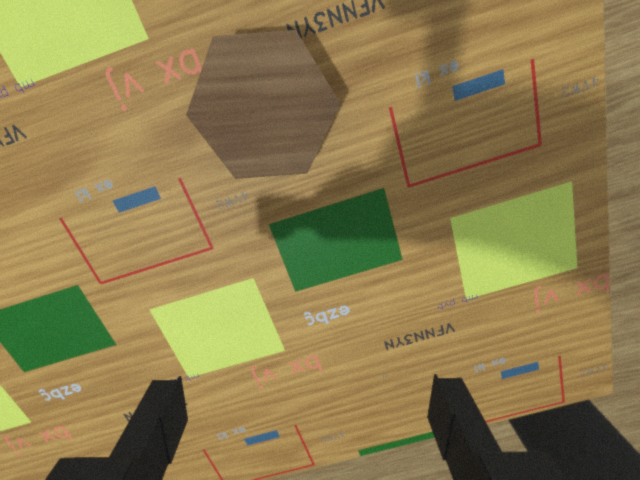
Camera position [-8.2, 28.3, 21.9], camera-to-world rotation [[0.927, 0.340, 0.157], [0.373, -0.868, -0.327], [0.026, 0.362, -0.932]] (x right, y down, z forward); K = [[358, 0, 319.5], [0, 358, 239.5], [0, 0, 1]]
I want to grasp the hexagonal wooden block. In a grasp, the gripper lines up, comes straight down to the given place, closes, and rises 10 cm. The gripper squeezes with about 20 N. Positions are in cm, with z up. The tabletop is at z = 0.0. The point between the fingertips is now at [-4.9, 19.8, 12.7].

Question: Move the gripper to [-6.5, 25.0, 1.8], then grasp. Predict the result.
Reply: A finger hits the hexagonal wooden block on the way in.

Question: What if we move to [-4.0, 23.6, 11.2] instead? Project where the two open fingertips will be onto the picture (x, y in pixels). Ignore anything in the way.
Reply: [255, 290] and [494, 290]

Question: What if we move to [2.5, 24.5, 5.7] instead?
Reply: [401, 261] and [561, 261]

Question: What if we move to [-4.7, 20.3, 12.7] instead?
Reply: [197, 388] and [445, 386]

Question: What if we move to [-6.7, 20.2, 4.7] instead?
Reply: [203, 264] and [358, 265]

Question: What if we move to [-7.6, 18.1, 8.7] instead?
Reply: [144, 339] and [330, 338]

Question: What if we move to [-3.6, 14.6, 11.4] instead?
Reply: [195, 474] and [390, 471]

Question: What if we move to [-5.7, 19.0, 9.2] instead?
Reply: [189, 342] and [379, 342]
